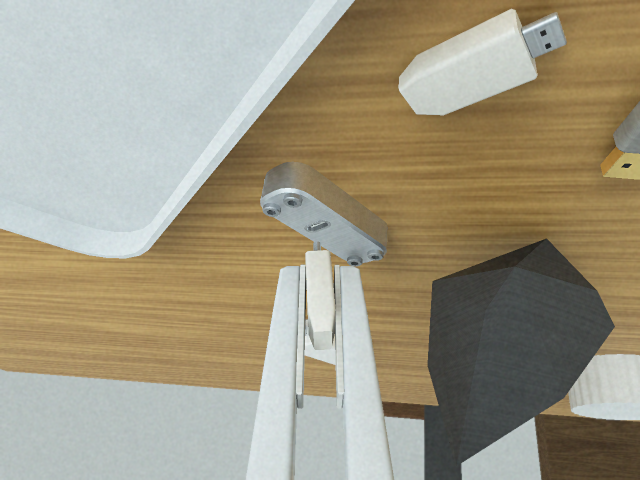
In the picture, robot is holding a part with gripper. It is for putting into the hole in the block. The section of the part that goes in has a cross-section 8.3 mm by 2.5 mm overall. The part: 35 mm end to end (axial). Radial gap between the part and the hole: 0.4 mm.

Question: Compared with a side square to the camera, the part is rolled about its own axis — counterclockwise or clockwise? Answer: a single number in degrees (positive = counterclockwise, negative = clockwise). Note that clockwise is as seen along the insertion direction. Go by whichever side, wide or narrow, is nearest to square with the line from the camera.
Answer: -2
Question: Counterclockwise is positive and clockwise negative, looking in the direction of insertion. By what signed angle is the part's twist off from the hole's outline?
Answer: +48°
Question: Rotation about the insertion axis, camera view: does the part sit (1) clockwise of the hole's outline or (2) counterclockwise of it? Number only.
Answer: 2
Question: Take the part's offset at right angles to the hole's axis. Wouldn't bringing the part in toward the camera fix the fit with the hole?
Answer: No
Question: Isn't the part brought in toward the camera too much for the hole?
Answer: Yes
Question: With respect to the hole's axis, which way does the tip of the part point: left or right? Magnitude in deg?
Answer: Left, 8 deg
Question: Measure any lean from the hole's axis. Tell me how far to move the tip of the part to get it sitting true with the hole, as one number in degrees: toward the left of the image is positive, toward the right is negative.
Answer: -8°
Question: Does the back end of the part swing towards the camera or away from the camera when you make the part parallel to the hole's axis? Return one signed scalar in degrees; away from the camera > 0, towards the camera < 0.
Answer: +15
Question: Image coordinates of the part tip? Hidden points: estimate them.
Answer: [316, 249]
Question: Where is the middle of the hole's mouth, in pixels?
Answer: [317, 226]
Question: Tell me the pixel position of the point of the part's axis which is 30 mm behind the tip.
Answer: [321, 325]
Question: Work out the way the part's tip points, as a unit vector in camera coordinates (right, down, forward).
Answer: [-0.05, -0.72, 0.69]
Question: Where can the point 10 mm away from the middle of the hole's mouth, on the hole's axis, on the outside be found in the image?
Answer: [314, 251]
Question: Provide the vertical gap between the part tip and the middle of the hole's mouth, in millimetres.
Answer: 10 mm
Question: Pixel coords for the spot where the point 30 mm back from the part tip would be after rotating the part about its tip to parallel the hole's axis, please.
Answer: [306, 336]
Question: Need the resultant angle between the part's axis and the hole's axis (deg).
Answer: 17 deg
